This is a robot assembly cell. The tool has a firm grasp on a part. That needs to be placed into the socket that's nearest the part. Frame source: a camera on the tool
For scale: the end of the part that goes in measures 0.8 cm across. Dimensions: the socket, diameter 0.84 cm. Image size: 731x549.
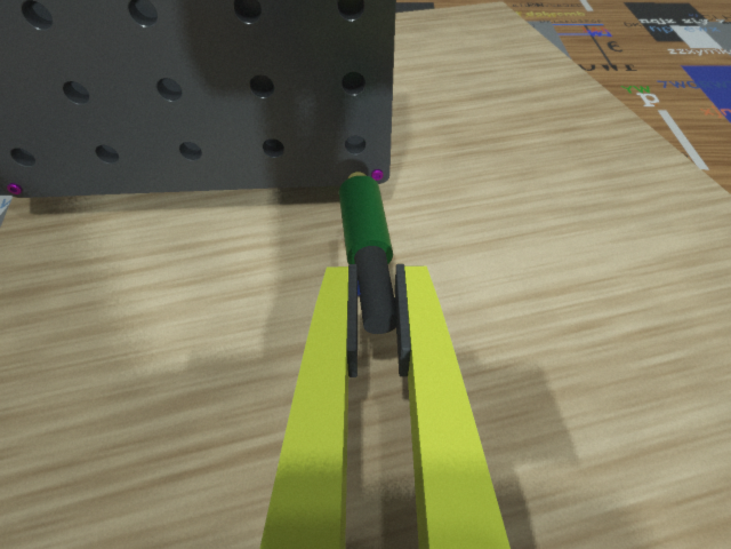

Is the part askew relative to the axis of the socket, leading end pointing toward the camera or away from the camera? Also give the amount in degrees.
toward, 1°
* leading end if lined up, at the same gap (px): (357, 176)
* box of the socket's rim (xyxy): [345, 136, 365, 154]
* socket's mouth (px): (355, 145)
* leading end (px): (357, 180)
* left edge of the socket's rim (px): (345, 146)
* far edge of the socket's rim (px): (355, 154)
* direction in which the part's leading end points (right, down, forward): [-0.12, -0.76, 0.64]
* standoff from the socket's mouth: 20.3 mm
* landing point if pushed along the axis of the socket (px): (355, 149)
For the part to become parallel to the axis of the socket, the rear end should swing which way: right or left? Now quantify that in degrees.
left, 4°
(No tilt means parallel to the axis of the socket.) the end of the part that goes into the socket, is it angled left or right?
left
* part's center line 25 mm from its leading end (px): (364, 225)
